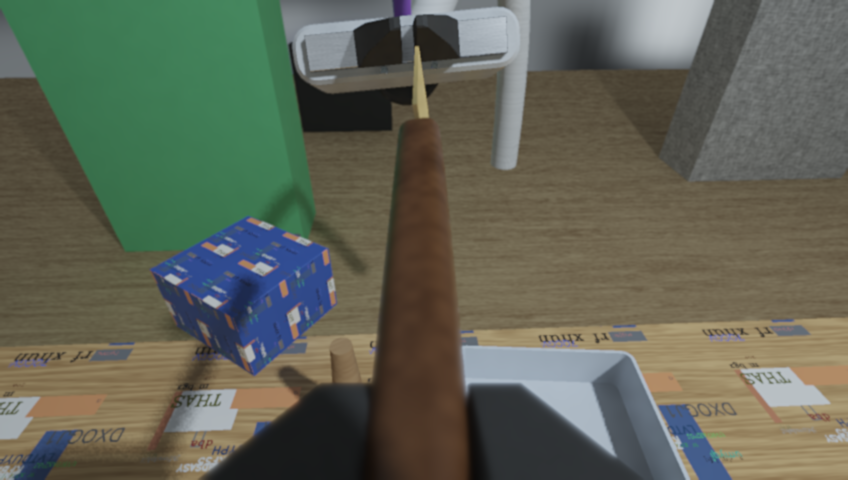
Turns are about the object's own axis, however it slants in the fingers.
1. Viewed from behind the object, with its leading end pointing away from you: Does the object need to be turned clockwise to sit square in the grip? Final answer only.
yes
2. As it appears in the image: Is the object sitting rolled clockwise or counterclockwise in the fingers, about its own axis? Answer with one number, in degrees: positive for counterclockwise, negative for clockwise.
9
